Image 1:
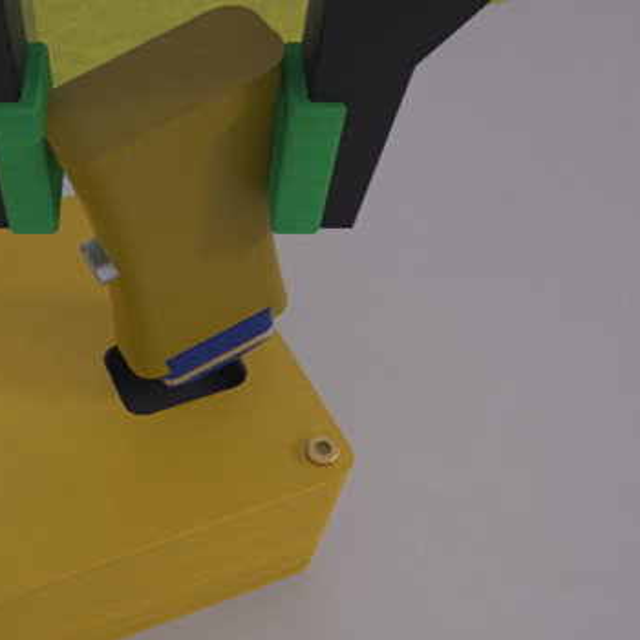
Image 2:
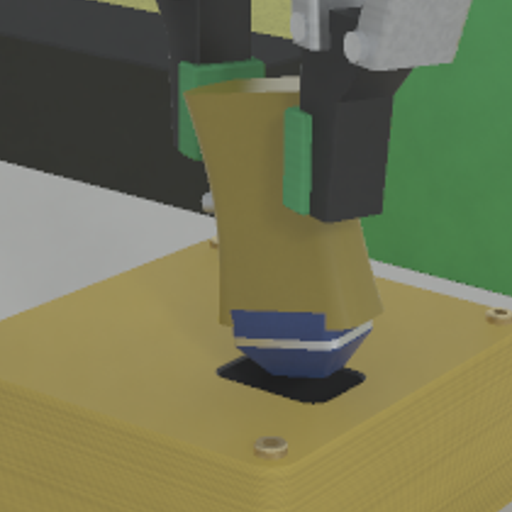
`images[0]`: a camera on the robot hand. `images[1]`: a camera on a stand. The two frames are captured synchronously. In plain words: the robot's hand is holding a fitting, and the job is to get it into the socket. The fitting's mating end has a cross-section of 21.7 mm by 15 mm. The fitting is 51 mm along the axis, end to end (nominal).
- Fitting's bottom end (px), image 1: [207, 354]
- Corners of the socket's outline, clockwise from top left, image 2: [211, 372], [267, 345], [370, 376], [316, 405]
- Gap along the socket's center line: 3.3 mm
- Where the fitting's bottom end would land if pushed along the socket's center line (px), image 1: [206, 366]
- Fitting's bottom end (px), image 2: [308, 369]
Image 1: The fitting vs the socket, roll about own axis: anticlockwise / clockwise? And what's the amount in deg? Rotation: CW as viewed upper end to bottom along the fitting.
4° anticlockwise
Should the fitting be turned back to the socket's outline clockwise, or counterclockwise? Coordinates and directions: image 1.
clockwise
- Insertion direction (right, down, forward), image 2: [-0.05, 0.93, 0.38]
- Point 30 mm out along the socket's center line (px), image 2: [294, 217]
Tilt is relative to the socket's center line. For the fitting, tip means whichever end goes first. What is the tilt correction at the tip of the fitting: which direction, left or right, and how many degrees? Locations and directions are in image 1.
Left, 10°
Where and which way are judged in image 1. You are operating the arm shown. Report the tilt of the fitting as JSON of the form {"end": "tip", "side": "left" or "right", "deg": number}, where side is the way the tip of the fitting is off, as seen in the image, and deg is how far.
{"end": "tip", "side": "right", "deg": 10}
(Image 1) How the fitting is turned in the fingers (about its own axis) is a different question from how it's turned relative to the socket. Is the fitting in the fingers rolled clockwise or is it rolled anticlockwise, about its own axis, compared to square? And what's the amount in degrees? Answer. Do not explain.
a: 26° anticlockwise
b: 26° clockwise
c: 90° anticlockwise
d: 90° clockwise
a
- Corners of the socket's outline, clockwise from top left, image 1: [101, 351], [214, 318], [249, 379], [132, 417]
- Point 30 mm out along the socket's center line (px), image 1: [177, 228]
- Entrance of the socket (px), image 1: [175, 365]
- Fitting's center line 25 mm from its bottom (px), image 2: [289, 233]
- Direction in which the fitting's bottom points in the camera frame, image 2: [0.11, 0.95, 0.29]
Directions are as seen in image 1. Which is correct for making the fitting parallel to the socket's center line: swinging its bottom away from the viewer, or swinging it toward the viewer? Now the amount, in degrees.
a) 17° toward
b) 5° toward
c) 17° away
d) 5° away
b
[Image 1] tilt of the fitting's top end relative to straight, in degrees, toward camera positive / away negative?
+5°
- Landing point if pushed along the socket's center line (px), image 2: [308, 385]
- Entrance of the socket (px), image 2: [291, 374]
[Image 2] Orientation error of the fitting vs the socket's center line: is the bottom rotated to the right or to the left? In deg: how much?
9° right
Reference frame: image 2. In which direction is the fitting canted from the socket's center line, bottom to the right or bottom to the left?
Right
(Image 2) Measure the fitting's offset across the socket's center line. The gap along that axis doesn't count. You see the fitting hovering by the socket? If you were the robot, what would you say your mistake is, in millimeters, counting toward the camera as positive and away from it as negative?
+5.0 mm
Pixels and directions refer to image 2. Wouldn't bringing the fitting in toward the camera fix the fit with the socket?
No
